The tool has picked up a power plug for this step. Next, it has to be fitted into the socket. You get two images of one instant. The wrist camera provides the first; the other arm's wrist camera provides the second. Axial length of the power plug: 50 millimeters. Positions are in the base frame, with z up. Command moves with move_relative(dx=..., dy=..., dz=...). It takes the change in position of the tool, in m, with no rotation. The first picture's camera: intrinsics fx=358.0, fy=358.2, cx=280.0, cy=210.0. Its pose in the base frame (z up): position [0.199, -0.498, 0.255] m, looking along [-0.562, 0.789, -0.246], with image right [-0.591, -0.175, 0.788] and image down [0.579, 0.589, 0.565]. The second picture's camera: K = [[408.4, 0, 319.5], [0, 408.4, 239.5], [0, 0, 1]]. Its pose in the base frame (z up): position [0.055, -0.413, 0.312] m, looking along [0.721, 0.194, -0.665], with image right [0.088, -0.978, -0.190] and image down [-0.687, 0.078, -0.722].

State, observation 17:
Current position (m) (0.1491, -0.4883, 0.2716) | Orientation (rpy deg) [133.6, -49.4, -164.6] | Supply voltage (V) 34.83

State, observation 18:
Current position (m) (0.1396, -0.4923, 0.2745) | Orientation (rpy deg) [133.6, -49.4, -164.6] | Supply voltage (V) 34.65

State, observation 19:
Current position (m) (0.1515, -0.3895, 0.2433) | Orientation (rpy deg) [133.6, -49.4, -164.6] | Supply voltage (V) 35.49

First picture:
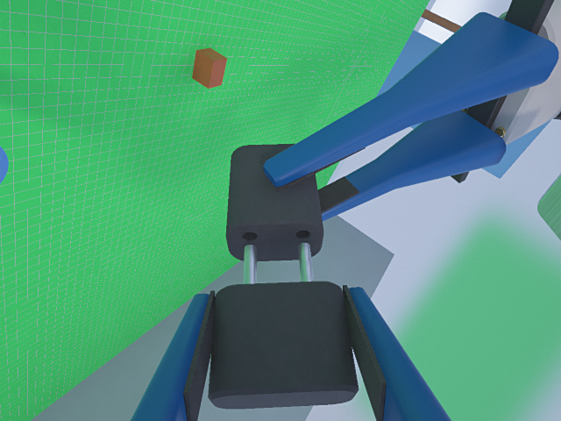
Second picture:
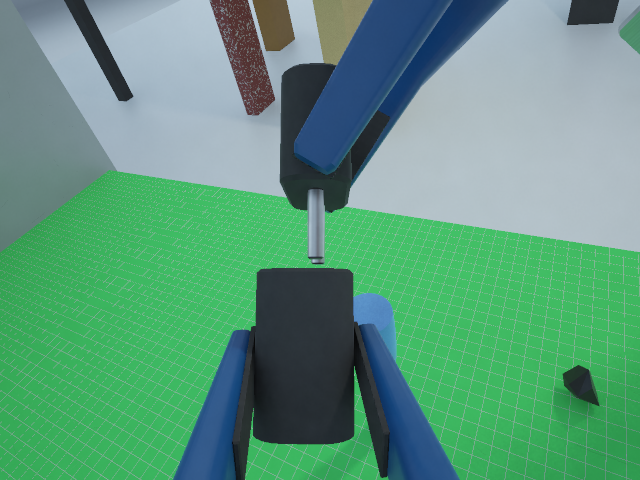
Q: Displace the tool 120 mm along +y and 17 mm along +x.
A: move_relative(dx=0.0170, dy=0.1200, dz=0.0000)
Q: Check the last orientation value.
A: [133.6, -49.4, -164.6]
